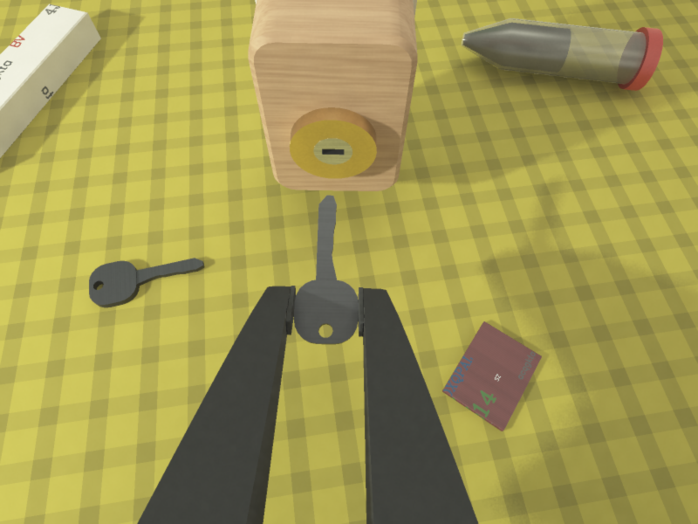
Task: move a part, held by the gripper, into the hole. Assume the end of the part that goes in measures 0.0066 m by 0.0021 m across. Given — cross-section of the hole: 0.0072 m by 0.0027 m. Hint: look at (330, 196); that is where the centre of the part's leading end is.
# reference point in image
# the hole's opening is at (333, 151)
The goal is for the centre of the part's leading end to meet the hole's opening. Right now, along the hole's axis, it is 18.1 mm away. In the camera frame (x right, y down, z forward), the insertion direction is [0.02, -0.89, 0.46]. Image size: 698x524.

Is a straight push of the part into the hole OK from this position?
Not yet. Tilt the part's back end 14° toward the viewer, pivoting on its tip. Move the part 0.6 mm away from the viewer. Then slide it straight in.
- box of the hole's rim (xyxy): [321, 148, 344, 154]
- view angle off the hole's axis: 49°
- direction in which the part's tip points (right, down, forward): [0.02, -0.97, 0.24]
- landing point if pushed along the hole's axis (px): (332, 150)
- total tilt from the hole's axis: 14°
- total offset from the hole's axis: 0.7 mm
